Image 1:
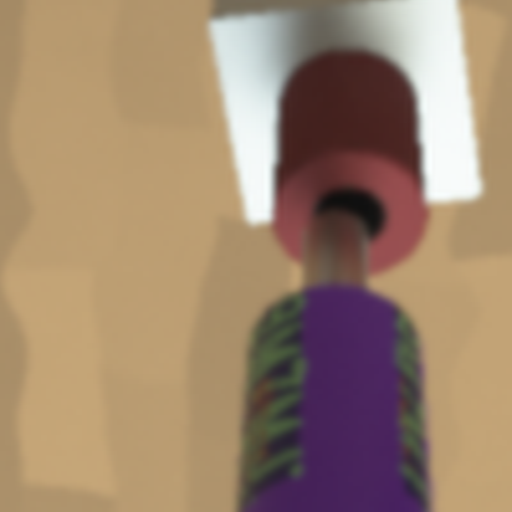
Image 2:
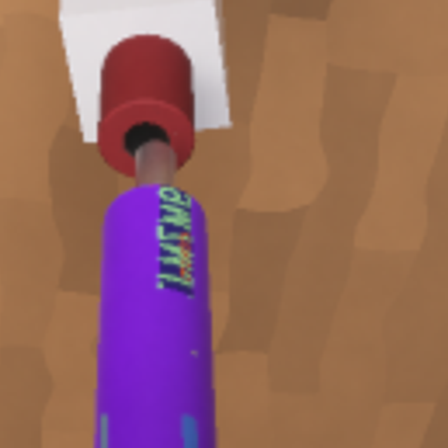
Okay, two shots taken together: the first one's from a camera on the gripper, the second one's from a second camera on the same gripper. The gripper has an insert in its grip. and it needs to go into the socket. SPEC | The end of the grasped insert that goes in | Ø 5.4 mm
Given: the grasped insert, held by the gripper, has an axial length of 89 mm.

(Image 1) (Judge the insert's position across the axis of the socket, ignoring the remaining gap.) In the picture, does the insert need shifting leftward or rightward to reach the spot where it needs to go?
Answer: It needs shifting rightward.

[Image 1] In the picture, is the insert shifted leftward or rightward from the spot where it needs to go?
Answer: It's shifted leftward.

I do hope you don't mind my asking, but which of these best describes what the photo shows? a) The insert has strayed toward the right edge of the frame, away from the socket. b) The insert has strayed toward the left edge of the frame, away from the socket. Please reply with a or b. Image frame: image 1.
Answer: b
